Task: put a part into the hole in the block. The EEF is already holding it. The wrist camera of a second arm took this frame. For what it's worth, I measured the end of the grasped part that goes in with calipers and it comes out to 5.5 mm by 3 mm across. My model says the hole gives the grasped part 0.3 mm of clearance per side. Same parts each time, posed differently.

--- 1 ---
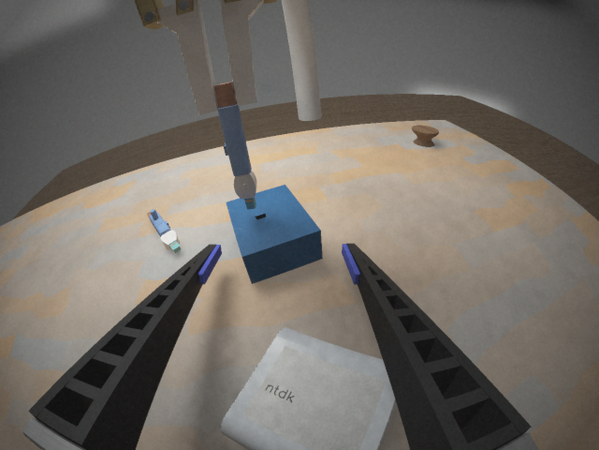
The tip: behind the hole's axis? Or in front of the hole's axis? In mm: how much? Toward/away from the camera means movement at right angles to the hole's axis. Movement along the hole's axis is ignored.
2 mm behind
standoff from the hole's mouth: 6 mm

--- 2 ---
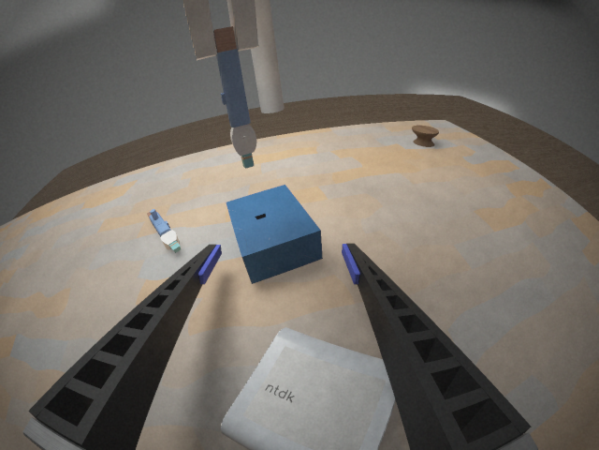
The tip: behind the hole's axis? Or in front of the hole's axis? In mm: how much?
0 mm
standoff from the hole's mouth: 30 mm

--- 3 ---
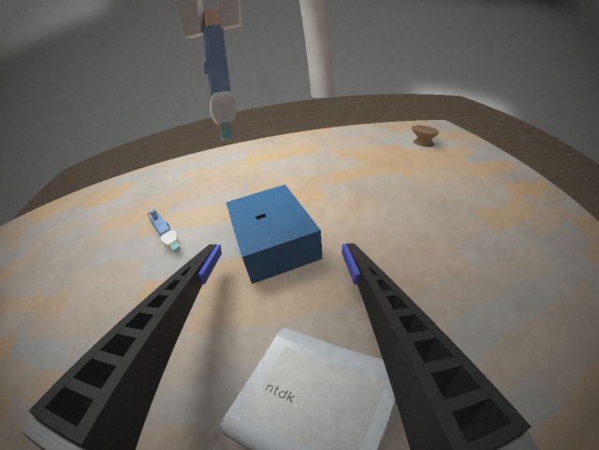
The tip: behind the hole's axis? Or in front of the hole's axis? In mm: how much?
2 mm in front
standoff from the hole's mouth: 47 mm

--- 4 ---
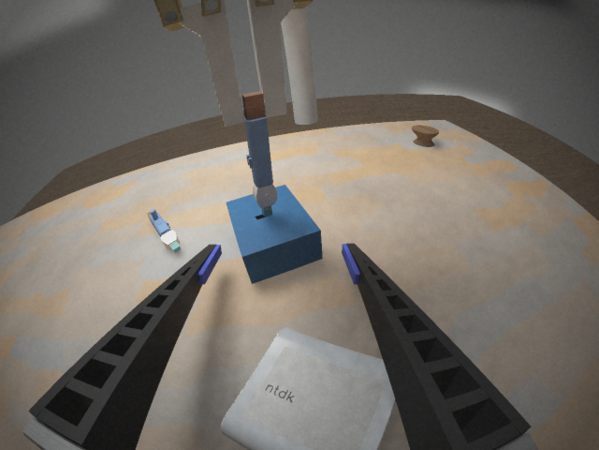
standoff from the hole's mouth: 0 mm

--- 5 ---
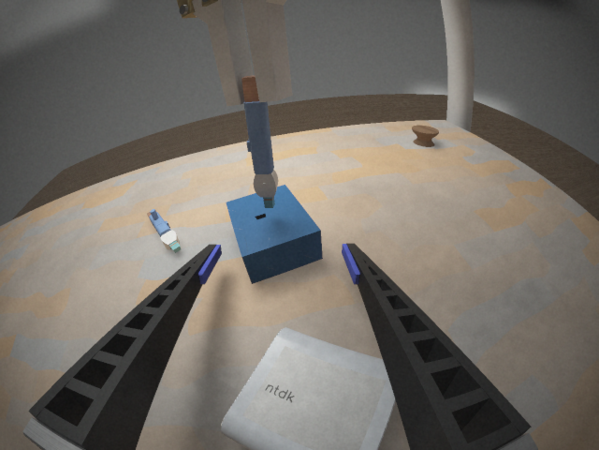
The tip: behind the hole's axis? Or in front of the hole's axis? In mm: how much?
3 mm in front
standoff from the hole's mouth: 7 mm

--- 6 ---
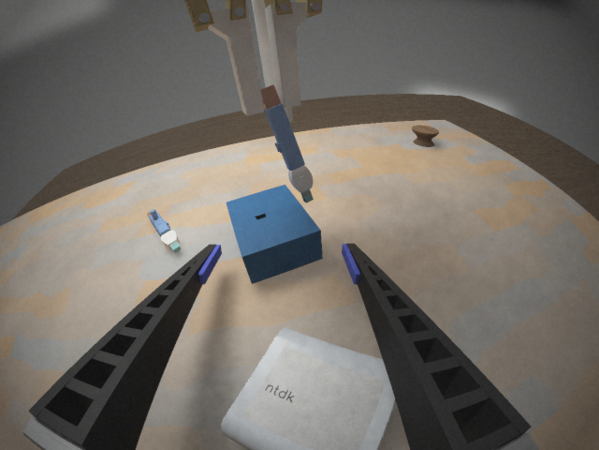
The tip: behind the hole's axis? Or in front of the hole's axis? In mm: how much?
6 mm behind
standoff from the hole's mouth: 1 mm

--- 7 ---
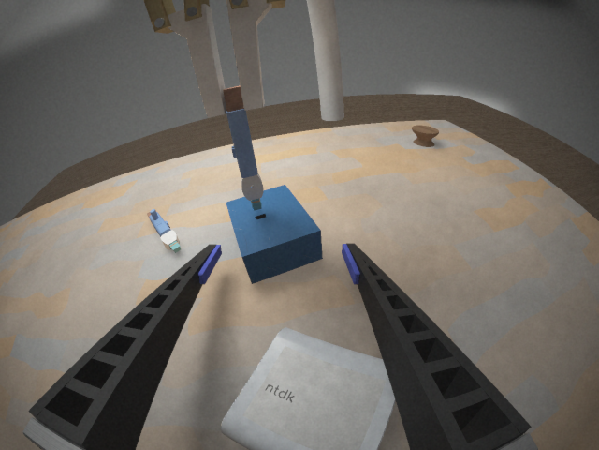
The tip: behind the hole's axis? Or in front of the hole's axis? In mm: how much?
5 mm behind
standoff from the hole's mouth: 3 mm

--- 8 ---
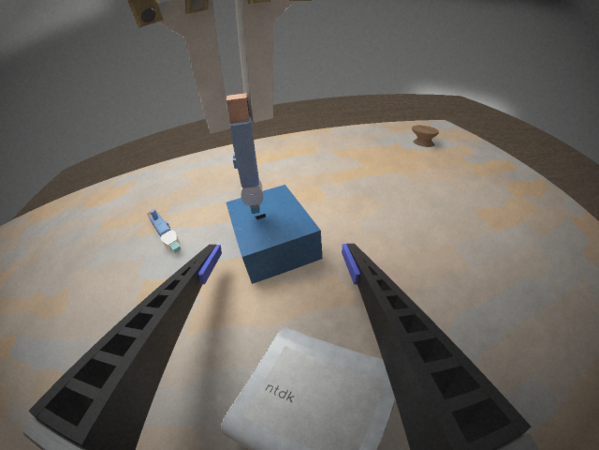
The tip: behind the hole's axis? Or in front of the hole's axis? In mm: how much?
2 mm behind
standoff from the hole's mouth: 3 mm
